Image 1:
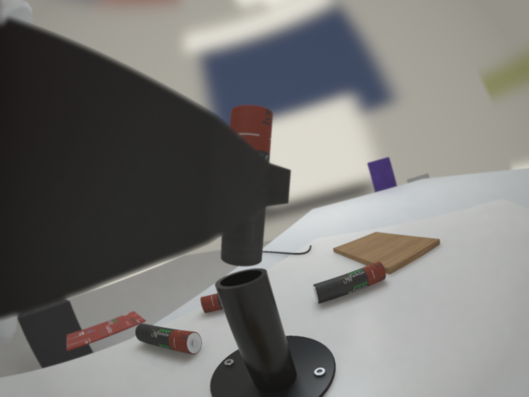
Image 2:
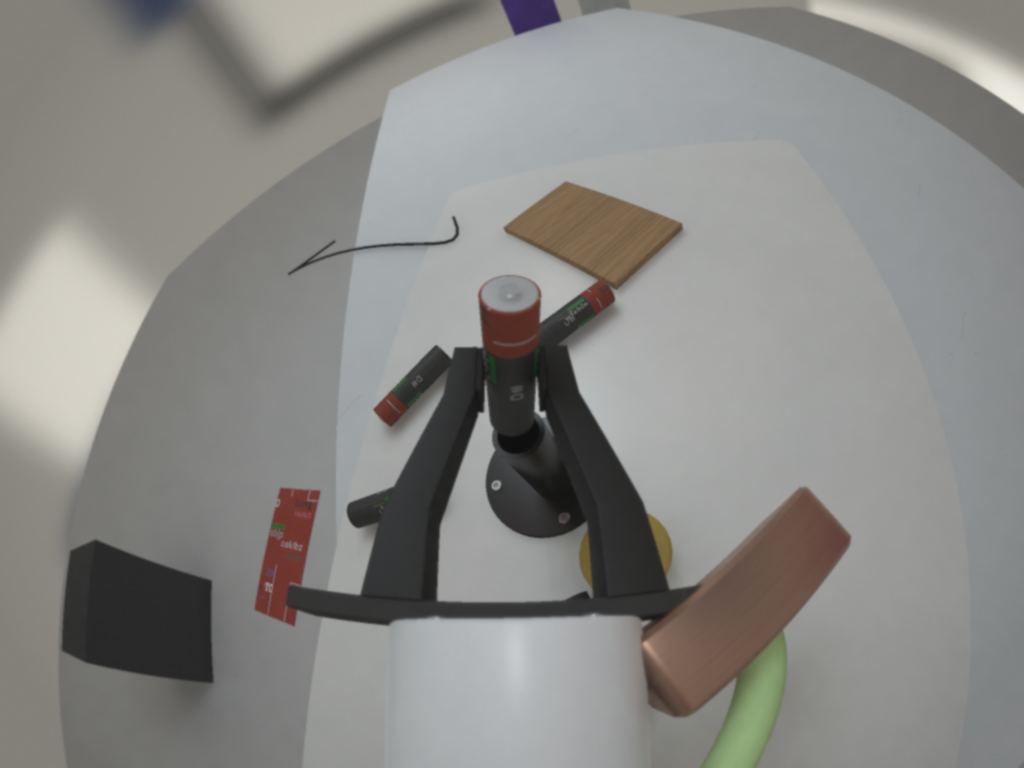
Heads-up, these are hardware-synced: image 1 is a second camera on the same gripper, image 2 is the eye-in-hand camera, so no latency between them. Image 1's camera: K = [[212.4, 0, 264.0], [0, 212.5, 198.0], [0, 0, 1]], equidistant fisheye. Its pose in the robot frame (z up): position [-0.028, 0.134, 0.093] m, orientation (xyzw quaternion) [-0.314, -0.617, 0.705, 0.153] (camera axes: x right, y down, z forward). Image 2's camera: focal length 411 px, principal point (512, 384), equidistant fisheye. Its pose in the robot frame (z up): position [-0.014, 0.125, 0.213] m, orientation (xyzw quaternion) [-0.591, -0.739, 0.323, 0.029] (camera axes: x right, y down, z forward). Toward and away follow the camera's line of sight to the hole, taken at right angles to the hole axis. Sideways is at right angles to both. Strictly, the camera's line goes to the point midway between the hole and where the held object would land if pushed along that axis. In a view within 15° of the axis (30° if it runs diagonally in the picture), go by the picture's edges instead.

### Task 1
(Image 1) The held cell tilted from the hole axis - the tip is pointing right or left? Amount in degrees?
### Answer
Left, 17.5°

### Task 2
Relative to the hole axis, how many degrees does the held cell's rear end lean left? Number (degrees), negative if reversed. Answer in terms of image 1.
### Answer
-17.5

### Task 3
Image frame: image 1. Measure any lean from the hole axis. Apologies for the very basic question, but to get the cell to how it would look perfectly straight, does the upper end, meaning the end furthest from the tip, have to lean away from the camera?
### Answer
Yes

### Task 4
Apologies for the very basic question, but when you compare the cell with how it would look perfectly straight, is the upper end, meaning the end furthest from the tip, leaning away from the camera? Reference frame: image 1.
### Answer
No

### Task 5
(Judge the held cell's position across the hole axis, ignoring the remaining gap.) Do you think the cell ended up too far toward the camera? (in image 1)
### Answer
No

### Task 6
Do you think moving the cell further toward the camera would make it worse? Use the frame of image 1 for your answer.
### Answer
No

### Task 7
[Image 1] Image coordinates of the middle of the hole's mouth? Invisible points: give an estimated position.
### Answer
(240, 277)

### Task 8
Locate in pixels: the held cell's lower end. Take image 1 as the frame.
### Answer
(241, 259)

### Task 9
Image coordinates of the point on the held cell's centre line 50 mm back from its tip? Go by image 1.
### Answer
(249, 144)

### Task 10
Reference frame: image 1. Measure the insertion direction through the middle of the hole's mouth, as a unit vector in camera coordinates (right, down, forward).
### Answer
[0.25, 0.97, -0.04]

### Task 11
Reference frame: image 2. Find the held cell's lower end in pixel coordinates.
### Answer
(511, 417)

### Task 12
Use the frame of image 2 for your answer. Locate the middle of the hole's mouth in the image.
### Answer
(517, 433)

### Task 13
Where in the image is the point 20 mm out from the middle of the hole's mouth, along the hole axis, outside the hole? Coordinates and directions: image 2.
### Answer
(500, 411)

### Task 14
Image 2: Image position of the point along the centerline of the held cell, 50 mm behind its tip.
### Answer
(510, 329)

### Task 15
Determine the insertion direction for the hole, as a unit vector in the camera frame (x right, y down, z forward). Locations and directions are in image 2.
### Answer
[0.34, 0.51, 0.79]

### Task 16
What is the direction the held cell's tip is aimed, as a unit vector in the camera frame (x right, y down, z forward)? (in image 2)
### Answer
[0.01, 0.62, 0.79]

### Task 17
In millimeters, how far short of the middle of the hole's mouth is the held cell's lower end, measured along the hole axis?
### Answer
7.5 mm

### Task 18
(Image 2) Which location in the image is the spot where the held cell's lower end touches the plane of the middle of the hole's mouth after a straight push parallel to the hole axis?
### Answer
(517, 425)

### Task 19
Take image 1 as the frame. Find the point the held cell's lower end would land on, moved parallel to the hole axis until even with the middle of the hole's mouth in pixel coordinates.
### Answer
(245, 274)

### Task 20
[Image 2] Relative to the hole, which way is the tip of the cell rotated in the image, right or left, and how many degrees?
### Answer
Left, 19.0 degrees

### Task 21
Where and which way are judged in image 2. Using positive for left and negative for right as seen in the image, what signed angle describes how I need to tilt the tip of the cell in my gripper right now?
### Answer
-19.0°
